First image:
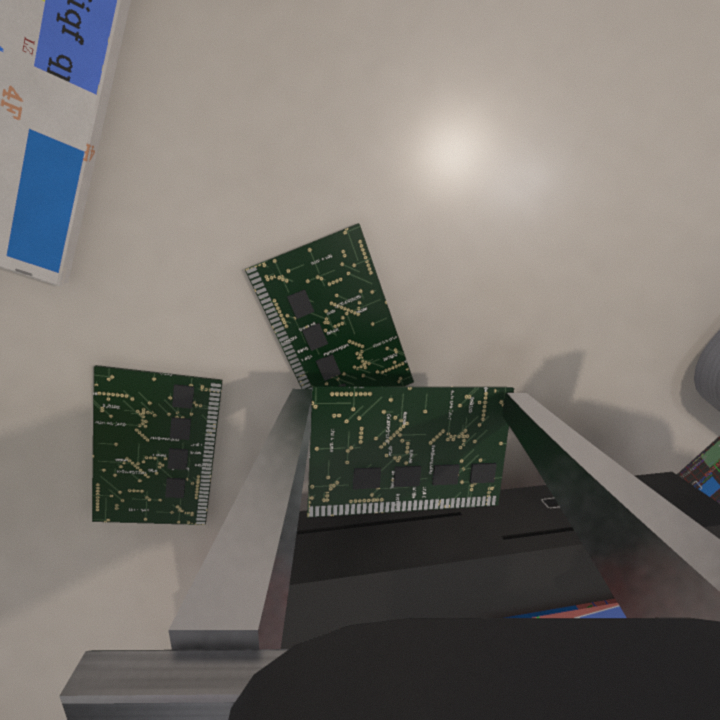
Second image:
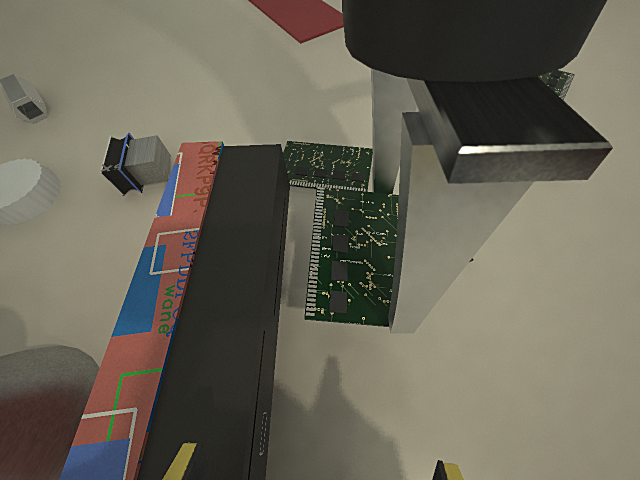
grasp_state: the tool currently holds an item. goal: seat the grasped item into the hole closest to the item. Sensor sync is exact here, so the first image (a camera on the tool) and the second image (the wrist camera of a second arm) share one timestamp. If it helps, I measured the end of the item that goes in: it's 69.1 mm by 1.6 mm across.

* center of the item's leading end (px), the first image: (406, 510)
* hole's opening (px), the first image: (378, 523)
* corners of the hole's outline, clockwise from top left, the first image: (291, 531), (458, 512), (460, 515), (291, 535)
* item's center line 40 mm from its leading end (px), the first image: (416, 400)
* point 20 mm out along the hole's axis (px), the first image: (381, 480)
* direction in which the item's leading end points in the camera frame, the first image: [-0.06, 0.98, 0.20]
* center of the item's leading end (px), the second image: (311, 244)
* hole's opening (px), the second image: (280, 249)
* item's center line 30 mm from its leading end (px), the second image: (374, 250)
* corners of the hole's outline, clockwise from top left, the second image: (284, 196), (285, 198), (274, 314), (273, 313)
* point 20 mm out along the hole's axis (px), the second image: (318, 248)
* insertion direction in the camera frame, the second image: [-1.00, 0.02, 0.06]
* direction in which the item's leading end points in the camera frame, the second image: [-0.99, -0.10, -0.04]
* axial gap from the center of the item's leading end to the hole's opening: 17.7 mm
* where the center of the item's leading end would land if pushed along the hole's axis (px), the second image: (273, 245)
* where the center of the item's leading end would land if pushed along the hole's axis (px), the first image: (403, 549)

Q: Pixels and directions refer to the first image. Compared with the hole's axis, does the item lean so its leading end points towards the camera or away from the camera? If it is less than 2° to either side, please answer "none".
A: towards

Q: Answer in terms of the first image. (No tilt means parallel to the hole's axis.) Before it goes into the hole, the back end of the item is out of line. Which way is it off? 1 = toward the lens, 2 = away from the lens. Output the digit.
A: 2

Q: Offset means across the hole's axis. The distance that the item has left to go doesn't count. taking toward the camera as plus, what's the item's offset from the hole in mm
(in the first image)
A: +12.1 mm

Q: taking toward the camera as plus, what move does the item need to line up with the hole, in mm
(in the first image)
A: -12.1 mm

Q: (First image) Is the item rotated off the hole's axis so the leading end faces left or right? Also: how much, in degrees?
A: 0°

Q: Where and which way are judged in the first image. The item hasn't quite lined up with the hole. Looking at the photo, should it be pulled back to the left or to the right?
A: It should be pulled back to the left.

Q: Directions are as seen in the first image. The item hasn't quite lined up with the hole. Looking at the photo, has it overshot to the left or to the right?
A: It has overshot to the right.

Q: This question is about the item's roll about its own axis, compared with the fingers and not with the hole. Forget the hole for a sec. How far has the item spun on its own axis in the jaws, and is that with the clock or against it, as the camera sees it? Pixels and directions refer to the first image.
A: 10 degrees against the clock

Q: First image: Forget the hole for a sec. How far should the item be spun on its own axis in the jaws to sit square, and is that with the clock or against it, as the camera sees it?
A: 10 degrees with the clock

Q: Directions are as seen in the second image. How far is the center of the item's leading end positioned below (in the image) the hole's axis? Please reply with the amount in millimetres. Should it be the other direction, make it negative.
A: -1.9

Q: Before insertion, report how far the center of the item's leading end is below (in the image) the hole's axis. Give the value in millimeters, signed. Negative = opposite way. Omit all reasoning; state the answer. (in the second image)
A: -1.9

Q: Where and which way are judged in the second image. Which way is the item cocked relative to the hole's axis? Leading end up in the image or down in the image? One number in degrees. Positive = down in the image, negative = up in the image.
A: -7

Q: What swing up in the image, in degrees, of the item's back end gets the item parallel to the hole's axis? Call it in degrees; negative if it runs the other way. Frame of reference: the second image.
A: 7
